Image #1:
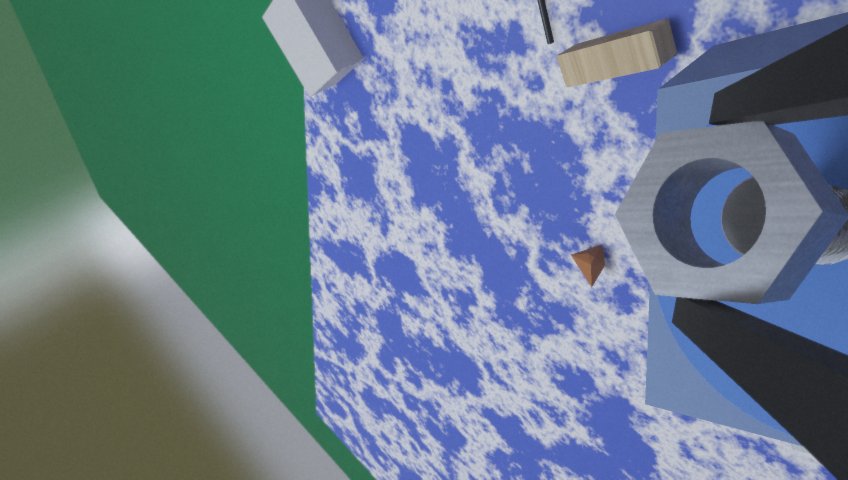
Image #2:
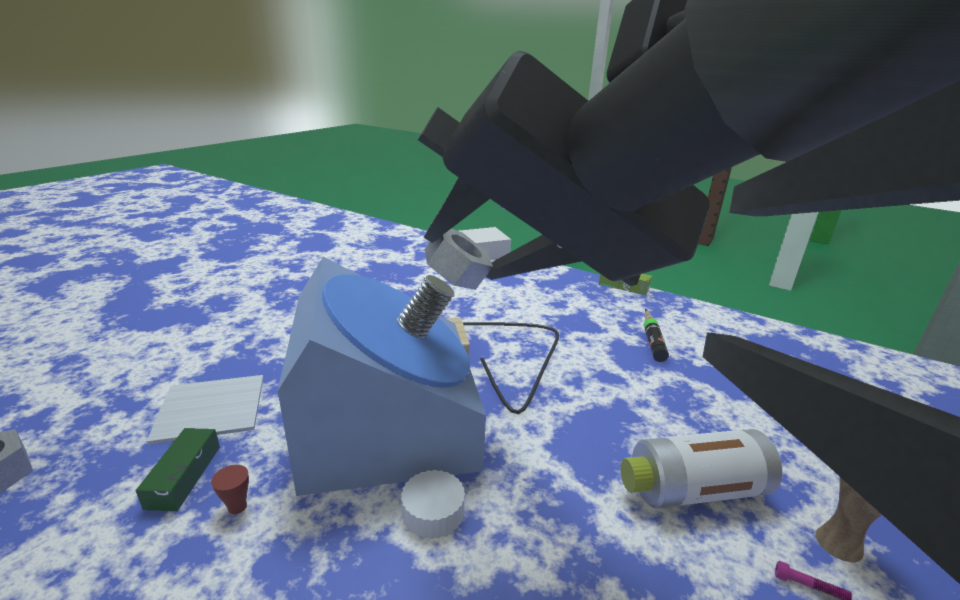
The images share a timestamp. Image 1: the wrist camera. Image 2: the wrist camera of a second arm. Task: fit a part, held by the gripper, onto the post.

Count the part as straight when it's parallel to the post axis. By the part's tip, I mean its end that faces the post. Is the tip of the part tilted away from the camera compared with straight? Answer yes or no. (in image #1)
yes

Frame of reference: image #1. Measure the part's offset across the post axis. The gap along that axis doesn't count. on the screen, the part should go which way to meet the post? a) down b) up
b

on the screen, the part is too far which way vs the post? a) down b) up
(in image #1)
a
